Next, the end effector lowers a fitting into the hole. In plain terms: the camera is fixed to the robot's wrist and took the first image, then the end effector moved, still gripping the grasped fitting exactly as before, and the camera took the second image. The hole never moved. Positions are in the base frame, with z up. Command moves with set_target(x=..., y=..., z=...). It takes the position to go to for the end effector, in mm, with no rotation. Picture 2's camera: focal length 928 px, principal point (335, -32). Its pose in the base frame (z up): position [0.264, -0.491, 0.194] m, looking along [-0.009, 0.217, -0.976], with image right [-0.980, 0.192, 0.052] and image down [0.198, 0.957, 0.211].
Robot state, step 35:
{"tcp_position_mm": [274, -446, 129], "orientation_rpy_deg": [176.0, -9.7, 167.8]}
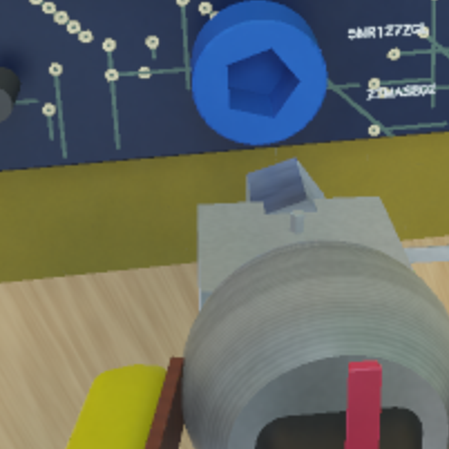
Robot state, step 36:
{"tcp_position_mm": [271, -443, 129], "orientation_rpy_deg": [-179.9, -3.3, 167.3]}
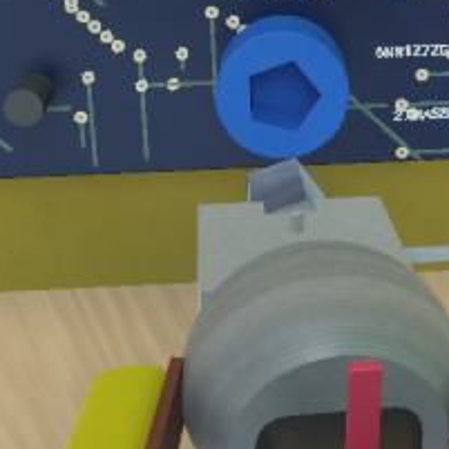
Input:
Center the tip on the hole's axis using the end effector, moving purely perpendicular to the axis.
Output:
set_target(x=271, y=-445, z=129)
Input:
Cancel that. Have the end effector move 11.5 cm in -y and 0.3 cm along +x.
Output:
set_target(x=274, y=-558, z=129)
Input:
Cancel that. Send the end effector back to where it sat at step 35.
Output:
set_target(x=274, y=-446, z=129)
